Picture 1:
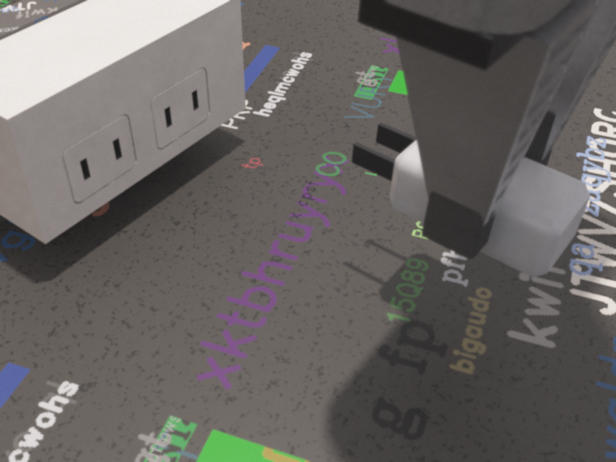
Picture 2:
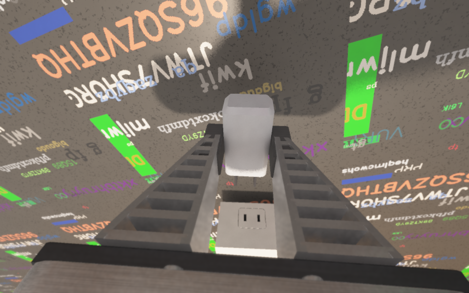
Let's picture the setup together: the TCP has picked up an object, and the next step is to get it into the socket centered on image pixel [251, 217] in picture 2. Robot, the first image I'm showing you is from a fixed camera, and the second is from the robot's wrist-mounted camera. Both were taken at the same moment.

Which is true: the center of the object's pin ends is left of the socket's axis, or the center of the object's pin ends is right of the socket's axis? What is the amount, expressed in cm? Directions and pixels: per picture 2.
left, 0.7 cm

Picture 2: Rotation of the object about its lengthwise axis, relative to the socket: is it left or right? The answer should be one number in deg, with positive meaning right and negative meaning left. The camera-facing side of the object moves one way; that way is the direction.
-1

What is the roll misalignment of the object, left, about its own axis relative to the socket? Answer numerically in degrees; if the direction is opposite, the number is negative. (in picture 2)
1

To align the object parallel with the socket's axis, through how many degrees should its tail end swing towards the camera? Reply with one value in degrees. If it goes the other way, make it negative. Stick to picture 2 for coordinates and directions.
1

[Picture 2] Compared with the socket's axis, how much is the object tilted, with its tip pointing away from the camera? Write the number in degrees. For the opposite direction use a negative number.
-1

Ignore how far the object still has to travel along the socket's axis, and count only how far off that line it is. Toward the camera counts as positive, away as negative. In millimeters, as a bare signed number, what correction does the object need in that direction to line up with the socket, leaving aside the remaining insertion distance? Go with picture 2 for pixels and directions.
-12

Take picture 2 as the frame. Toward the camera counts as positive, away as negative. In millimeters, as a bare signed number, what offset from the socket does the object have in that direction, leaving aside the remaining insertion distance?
12
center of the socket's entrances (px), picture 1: (181, 108)
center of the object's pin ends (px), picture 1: (365, 141)
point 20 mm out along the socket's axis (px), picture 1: (227, 130)
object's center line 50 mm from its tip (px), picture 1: (526, 215)
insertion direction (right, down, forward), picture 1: [-0.80, -0.42, 0.43]
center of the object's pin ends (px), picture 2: (245, 183)
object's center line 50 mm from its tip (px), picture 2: (247, 120)
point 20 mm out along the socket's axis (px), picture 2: (252, 206)
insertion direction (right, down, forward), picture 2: [0.00, 0.75, 0.66]
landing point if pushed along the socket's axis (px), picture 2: (243, 229)
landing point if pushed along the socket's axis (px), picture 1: (195, 67)

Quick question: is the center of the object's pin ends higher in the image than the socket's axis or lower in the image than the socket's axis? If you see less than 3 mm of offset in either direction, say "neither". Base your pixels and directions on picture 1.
higher

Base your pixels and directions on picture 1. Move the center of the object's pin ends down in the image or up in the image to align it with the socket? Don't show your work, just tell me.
down
